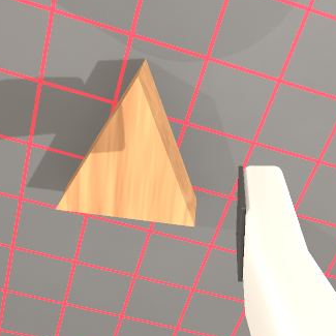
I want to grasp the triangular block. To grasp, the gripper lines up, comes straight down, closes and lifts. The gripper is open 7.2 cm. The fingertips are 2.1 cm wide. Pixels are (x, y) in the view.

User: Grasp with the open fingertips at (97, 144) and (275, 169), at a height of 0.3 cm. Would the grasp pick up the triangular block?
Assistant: No.
